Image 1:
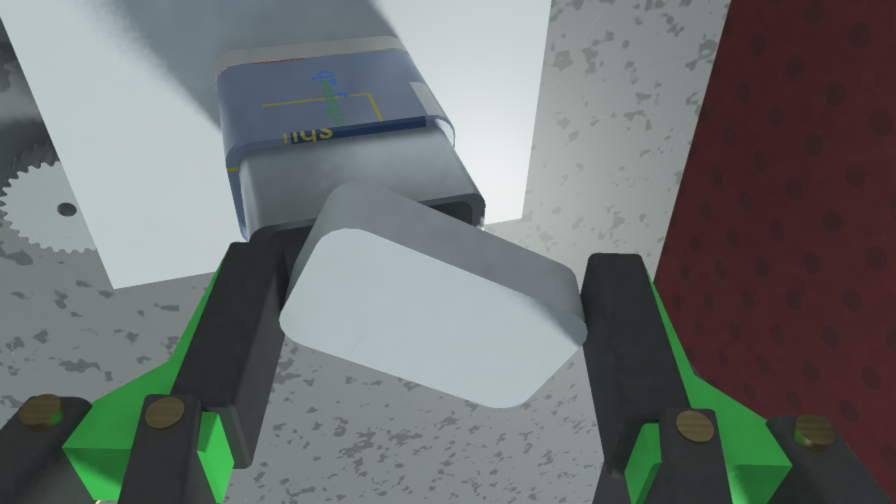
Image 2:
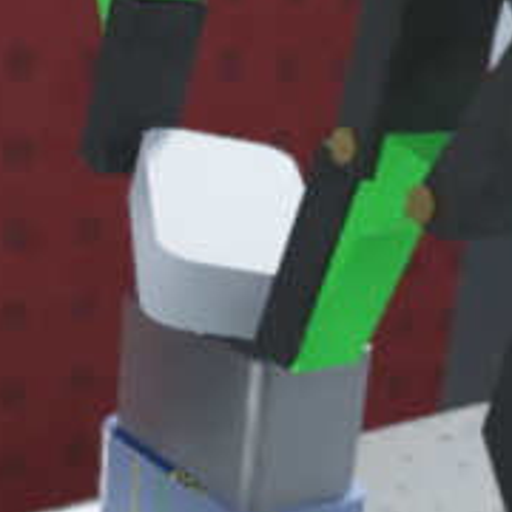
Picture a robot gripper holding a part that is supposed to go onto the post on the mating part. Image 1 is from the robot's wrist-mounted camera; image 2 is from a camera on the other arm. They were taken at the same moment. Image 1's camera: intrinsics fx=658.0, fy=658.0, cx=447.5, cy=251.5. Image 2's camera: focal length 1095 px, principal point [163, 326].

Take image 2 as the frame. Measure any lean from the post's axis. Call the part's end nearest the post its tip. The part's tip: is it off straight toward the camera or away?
Away, by 14.8°.

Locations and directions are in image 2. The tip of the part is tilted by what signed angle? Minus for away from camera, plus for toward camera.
-14.8°

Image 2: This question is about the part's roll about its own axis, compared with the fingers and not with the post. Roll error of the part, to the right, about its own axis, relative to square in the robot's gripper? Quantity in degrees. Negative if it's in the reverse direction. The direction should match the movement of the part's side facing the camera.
-25.9

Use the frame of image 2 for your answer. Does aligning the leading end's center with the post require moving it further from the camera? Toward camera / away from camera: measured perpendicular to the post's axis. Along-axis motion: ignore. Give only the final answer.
No

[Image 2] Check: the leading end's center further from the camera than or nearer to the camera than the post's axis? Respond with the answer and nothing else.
Further

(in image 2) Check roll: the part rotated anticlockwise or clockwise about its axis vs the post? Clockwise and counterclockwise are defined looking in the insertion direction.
Clockwise

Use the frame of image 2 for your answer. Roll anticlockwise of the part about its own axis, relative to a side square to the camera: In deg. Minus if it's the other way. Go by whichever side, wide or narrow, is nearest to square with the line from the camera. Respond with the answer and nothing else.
14.2
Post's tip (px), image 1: [374, 258]
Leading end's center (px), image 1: [435, 279]
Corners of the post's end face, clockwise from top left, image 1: [245, 229], [487, 190], [478, 282], [266, 324]
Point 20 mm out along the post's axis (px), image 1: [402, 338]
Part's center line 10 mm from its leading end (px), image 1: [434, 320]
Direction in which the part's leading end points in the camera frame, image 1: [0.01, -0.65, 0.76]
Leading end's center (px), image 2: [213, 259]
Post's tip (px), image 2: [240, 319]
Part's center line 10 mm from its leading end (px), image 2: [228, 208]
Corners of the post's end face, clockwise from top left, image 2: [116, 292], [223, 281], [380, 349], [262, 367]
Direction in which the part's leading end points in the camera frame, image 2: [-0.22, 0.82, 0.53]
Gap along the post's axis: 0.79 cm
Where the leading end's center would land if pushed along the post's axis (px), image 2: [209, 303]
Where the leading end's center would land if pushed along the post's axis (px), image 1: [423, 251]

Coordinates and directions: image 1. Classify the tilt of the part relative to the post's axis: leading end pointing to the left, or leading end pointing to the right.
Right

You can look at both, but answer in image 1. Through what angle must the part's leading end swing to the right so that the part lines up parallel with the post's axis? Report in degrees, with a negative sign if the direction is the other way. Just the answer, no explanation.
-17.3
